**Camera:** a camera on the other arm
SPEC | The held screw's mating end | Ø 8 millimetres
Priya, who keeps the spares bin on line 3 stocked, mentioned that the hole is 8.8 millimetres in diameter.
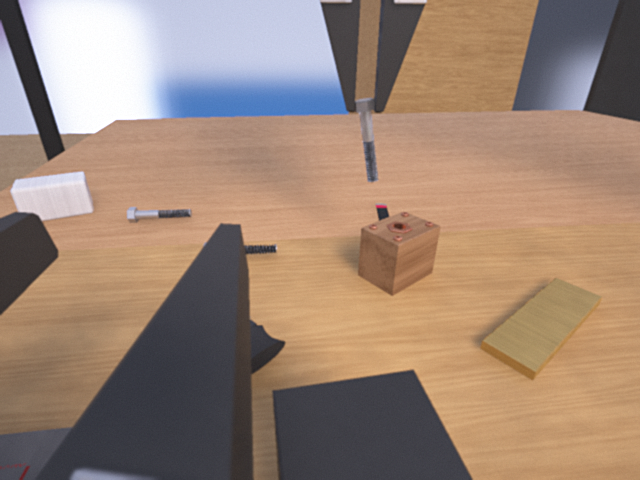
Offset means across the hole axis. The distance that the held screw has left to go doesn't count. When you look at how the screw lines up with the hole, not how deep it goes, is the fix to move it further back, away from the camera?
No

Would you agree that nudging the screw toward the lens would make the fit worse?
No

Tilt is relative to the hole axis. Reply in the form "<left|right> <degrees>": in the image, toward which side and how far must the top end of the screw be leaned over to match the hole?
right 11

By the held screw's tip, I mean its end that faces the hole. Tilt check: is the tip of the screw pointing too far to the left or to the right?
right

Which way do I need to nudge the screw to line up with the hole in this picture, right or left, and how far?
Right, 20.7 mm
